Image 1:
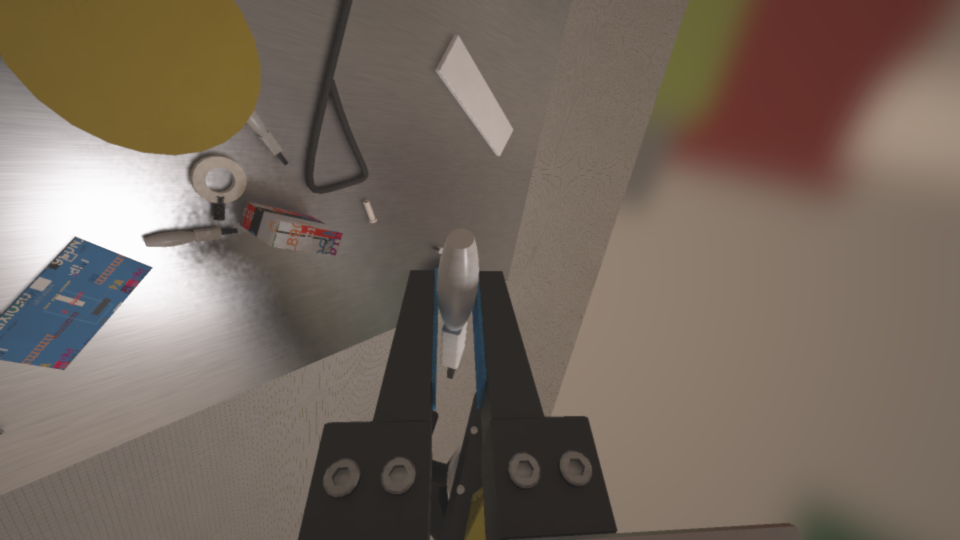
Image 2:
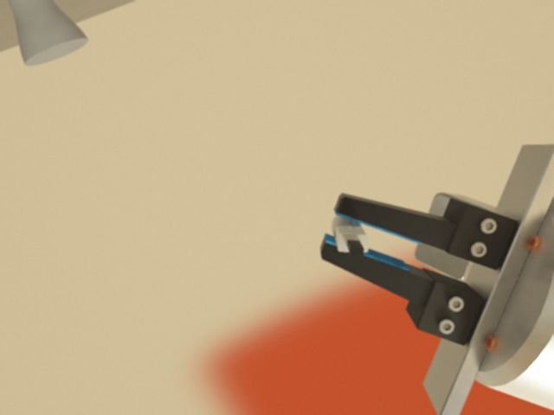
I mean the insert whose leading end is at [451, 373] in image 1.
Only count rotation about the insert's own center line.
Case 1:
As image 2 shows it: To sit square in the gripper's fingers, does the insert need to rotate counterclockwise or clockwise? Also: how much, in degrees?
Clockwise, 17.7 degrees
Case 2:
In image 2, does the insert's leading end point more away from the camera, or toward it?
Toward
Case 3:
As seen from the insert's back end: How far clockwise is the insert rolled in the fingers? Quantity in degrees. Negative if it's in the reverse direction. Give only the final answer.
+17.7
